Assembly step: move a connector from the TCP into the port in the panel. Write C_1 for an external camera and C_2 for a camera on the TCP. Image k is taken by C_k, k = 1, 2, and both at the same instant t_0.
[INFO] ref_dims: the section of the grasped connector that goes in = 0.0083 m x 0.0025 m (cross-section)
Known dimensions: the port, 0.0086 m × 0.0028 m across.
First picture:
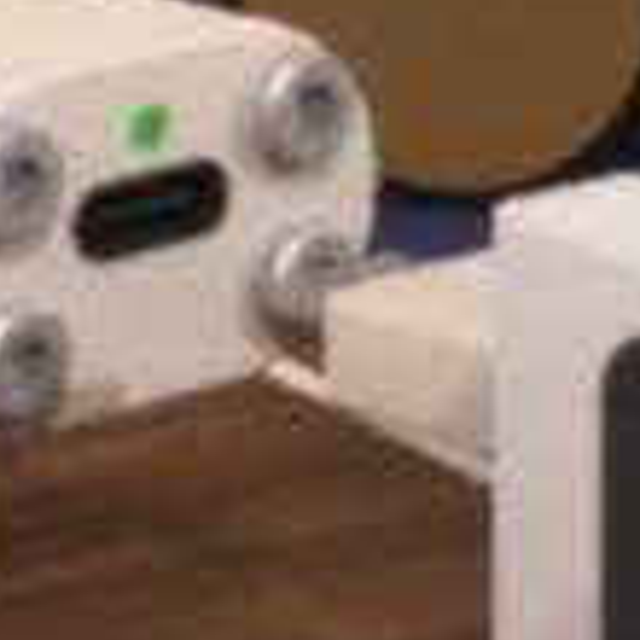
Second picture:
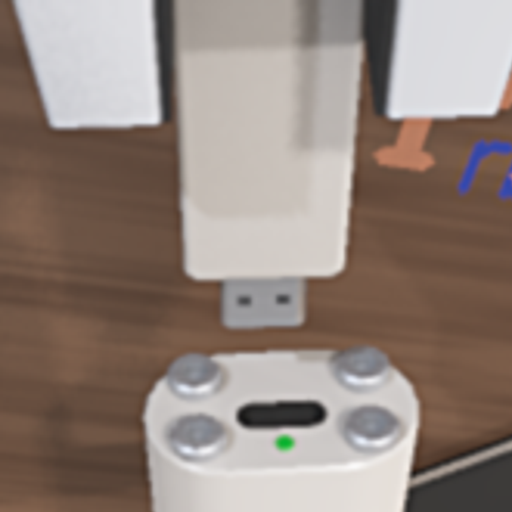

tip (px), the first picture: [334, 289]
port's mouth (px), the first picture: [151, 210]
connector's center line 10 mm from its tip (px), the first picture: [482, 332]
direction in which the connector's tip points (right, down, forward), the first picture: [-0.65, -0.18, 0.74]
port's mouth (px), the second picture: [281, 414]
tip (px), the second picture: [262, 319]
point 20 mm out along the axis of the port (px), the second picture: [287, 251]
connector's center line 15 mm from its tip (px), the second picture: [264, 180]
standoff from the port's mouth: 10.7 mm
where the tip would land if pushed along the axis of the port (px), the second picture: [261, 401]
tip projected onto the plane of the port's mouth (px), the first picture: [185, 245]
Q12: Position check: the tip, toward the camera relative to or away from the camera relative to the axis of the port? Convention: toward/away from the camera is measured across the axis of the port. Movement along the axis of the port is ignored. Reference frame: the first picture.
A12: away
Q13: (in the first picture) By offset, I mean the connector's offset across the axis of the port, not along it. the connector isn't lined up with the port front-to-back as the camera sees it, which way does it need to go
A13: forward, toward the camera
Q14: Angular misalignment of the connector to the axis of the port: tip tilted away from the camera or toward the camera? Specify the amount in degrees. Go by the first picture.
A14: 0°
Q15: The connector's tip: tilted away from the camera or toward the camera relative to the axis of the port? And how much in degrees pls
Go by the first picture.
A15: 0°
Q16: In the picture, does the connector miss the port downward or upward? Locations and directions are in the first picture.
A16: It misses downward in the picture.
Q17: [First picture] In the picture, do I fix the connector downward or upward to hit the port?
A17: Fix it upward in the picture.
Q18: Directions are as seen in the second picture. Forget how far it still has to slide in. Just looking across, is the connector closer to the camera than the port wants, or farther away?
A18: farther away
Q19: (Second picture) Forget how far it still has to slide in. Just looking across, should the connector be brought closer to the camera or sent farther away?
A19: closer
